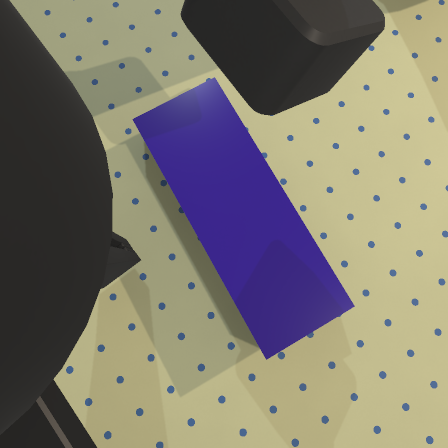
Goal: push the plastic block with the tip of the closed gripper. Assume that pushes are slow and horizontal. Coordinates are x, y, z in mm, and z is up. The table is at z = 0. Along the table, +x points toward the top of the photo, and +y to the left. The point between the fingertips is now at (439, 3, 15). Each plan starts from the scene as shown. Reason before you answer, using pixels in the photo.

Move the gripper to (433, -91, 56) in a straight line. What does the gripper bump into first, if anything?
Path of the gripper's tip: (115, 263) to (333, 274)
Height above the table: 15 mm to 56 mm
Nothing is in the way.
Answer: Nothing

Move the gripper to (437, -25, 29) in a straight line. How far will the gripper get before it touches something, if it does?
Path of the gripper's tip: (115, 263) to (166, 266)
Height above the table: 15 mm to 29 mm
Nothing is in the way.
Answer: All the way

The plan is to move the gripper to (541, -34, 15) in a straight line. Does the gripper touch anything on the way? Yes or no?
Path of the gripper's tip: (115, 263) to (192, 75)
Height above the table: 15 mm to 15 mm
After 40 mm, a finger hits the plastic block at (167, 182).
Answer: Yes
